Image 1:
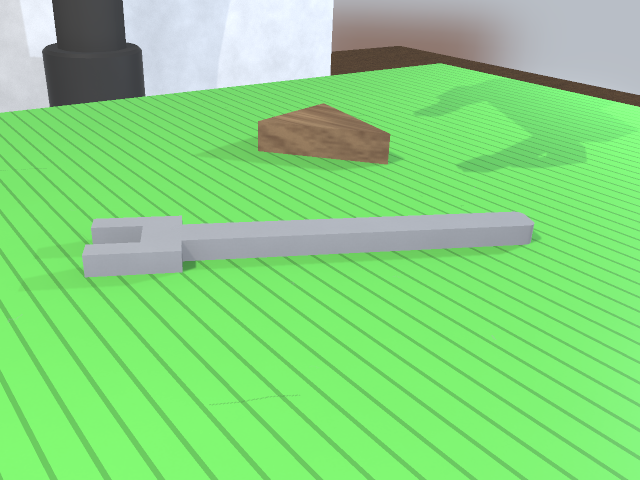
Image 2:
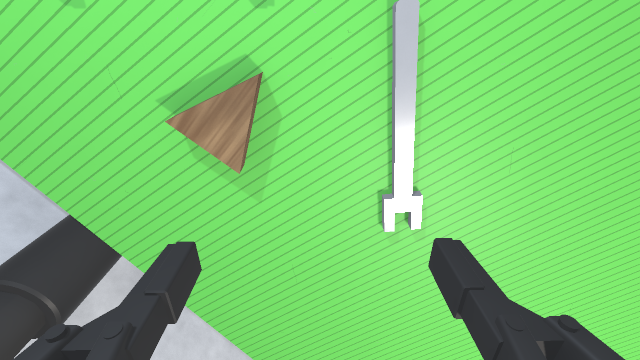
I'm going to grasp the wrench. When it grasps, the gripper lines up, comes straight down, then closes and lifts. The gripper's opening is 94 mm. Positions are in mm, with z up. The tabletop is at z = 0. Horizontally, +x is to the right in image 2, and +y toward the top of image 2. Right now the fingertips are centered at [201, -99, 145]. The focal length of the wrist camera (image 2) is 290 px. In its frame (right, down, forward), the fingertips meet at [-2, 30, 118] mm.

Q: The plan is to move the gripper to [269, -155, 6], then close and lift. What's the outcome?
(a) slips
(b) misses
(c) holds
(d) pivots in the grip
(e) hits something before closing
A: c

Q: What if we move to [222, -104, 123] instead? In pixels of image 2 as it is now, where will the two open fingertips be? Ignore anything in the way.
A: [261, 231] and [455, 228]

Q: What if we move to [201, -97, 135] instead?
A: [207, 236] and [422, 233]

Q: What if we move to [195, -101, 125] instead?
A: [201, 230] and [400, 228]

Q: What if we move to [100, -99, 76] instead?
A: [72, 181] and [226, 179]

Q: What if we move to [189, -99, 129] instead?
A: [184, 231] and [389, 228]

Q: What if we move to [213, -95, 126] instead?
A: [237, 221] and [441, 218]

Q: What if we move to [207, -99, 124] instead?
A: [227, 225] and [426, 222]

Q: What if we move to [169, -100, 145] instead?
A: [120, 260] and [352, 256]
